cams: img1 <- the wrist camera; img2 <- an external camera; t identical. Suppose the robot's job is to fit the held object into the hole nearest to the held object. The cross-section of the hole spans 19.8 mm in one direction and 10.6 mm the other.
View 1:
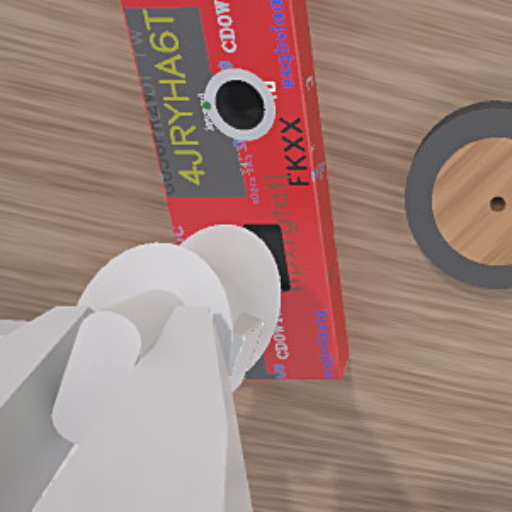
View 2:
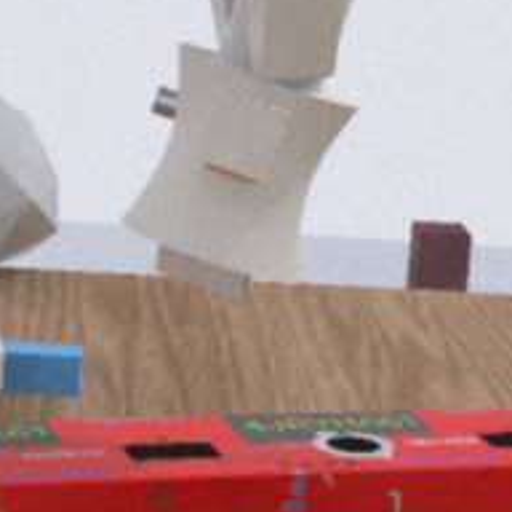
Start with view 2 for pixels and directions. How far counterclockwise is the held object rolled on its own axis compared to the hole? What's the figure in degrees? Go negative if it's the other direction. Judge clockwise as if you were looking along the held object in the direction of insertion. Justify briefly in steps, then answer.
Across its tip, its midline runs from (157, 266) to (241, 296)
Matched to the hole, that would run from (158, 271) to (239, 292)
So it's rolled about 25° clockwise
Final answer: -25
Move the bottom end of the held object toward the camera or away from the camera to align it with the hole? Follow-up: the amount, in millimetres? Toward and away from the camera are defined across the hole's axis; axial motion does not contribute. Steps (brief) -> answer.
View 2: tip at (199, 281), hole at (171, 451)
View 1: tip at (224, 303), hole at (266, 258)
Let g be the gap along the axis, d the offset away from view 2's camera, and s the offset to the right in view 2
s ≈ 3.4 mm
In view 2 it looks 34.5 mm out along the axis: 0.95 g + 0.31 d = 34.5
In view 1 it looks -2.0 mm across the axis (right is positive): -0.93 d - 0.37 s = -2.0
Solving: g = 36.1 mm, d = 0.8 mm
Final answer: 0.8 mm toward
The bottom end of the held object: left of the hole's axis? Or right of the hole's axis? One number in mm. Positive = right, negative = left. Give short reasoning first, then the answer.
Tip at (199, 281), hole at (171, 451)
Gap along the axis ≈ 36.0 mm
Pushed straight in, it lands at (188, 450)
Its miss has a component of 16.4 px right
Scale that way ≈ 4.82 px/mm
Offset = 16.4 / 4.82 = 3.4 mm
Final answer: 3.4
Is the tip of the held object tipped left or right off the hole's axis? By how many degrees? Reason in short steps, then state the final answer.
Tip at (199, 281)
30 mm back along its center line: (246, 142)
If it were straight, that would be at (208, 135)
The difference has a component of 38.0 px right
At about 4.98 px/mm, that's 38.0 / 4.98 = 7.6 mm
Its rear end leans asin(7.6 / 30) = 15° that way, so its tip points left
Final answer: 15° left
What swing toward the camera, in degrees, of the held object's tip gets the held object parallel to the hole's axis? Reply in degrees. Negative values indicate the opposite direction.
-2
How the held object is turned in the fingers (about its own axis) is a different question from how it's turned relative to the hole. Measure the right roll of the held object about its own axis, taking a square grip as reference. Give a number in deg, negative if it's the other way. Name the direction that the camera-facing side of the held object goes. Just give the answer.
-25
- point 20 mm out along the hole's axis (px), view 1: (245, 288)
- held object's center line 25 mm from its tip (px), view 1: (187, 325)
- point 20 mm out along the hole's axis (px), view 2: (177, 357)
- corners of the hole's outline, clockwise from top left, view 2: (119, 444), (210, 441), (224, 457), (132, 460)
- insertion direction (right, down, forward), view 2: [-0.08, 0.97, 0.25]
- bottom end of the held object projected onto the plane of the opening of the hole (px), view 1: (265, 246)
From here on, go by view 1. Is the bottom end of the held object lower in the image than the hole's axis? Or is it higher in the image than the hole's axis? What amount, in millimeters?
3.5 mm higher
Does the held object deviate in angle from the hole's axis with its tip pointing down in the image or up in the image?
down
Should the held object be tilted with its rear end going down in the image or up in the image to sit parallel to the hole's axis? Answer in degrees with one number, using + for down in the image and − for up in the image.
15
